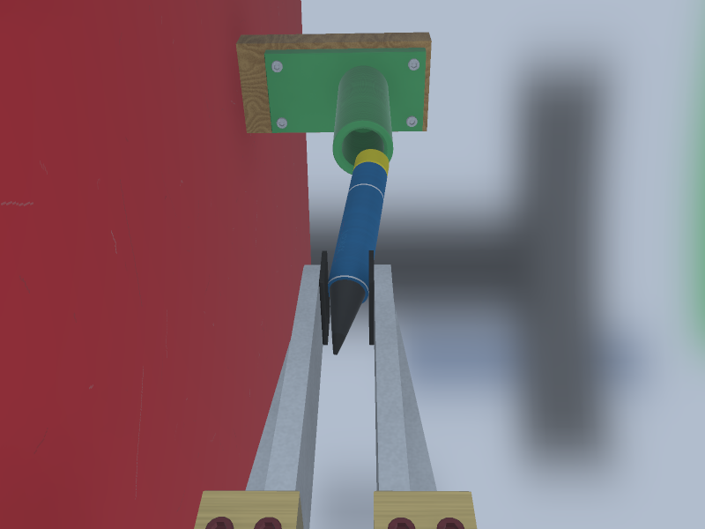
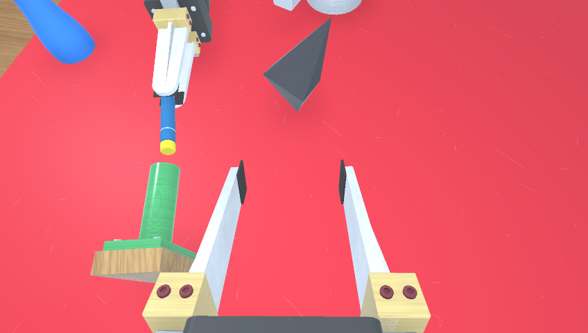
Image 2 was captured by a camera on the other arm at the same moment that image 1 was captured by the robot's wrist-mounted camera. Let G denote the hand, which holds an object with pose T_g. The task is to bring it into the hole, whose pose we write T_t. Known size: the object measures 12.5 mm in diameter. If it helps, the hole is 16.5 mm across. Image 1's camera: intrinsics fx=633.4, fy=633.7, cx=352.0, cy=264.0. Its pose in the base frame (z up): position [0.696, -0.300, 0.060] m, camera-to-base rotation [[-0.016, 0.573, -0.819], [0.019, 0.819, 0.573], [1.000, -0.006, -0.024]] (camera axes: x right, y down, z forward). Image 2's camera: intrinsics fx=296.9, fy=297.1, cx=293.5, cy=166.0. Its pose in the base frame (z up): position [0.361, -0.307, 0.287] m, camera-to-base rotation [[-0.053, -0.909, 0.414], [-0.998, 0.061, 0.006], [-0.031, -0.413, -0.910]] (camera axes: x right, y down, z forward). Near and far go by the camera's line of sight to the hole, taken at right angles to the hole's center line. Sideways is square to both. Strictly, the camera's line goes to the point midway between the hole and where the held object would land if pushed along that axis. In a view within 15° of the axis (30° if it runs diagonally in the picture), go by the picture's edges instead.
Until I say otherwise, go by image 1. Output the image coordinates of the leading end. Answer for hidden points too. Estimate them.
[372, 161]

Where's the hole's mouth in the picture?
[362, 149]

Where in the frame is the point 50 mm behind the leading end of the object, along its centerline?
[354, 256]

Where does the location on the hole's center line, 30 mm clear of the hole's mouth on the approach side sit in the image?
[362, 186]

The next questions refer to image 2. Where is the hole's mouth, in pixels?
[165, 168]

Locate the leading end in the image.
[167, 151]

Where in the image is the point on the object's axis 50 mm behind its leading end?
[167, 109]

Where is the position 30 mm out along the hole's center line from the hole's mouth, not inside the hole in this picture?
[169, 137]

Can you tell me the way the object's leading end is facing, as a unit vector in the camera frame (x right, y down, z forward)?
[0.22, 0.83, -0.52]

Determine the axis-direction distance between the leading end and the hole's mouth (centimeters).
1.40 cm

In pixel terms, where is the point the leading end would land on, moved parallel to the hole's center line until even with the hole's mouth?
[165, 166]

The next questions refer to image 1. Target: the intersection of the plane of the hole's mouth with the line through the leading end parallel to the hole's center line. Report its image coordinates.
[372, 145]

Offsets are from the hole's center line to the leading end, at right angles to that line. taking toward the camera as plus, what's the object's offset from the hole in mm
+1.7 mm

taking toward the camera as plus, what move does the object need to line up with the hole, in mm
-1.7 mm

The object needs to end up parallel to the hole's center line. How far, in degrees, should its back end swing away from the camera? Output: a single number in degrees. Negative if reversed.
-9.9

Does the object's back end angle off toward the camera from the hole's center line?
No

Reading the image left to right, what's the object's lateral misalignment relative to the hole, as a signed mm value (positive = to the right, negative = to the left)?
+3.6 mm

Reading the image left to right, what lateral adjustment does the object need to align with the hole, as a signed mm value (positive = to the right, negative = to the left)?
-3.6 mm
